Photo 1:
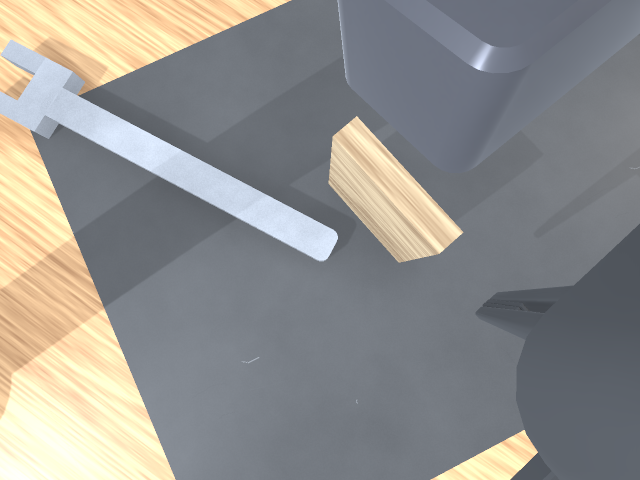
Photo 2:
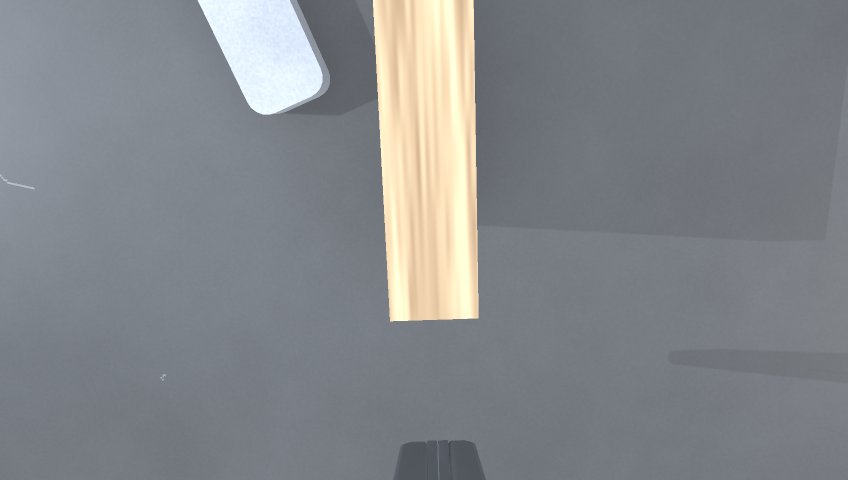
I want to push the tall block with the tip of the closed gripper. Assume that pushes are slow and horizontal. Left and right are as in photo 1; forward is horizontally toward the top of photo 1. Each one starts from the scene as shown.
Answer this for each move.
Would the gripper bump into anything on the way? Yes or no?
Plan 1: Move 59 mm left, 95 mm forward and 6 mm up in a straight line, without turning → Yes
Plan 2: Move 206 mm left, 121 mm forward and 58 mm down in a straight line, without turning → Yes
